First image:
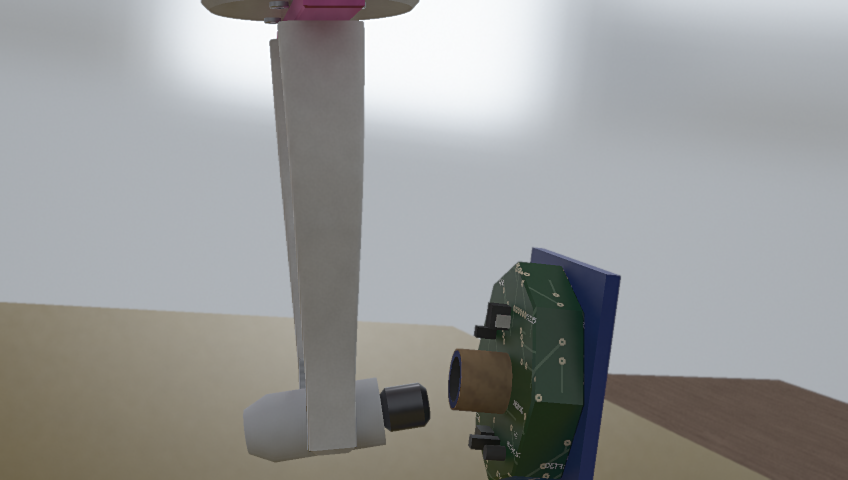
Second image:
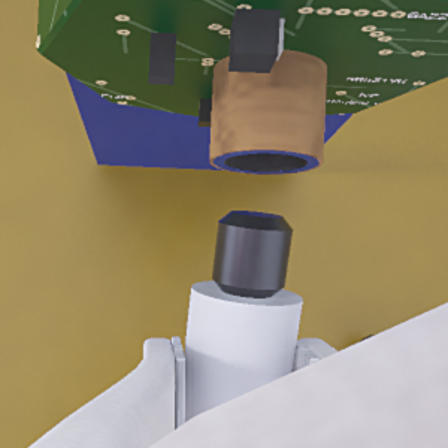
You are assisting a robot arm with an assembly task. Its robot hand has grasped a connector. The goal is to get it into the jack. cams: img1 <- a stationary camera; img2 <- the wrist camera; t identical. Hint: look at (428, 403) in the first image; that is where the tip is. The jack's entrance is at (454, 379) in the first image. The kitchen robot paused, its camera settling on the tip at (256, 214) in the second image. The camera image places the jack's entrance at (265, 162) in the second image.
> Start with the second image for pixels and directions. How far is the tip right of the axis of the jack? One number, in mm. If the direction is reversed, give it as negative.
-1

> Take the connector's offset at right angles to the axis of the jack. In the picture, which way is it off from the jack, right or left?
left

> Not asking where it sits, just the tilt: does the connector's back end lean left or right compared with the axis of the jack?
left

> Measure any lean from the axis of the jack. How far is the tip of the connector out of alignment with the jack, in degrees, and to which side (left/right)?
5 degrees, right

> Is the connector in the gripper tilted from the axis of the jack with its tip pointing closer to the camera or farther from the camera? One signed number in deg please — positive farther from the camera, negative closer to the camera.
-14

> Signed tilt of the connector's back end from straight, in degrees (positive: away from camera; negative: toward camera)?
+14°

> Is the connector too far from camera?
Yes

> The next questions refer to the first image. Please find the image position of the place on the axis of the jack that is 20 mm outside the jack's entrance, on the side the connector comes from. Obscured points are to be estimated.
(388, 373)

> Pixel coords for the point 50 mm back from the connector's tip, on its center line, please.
(258, 430)

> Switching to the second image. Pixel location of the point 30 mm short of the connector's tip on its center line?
(235, 377)

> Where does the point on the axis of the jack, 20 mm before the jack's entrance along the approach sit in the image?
(259, 285)

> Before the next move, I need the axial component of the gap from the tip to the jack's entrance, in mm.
7 mm

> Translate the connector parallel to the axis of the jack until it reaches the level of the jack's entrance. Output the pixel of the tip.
(258, 172)

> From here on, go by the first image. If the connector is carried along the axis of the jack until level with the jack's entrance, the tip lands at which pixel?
(451, 405)
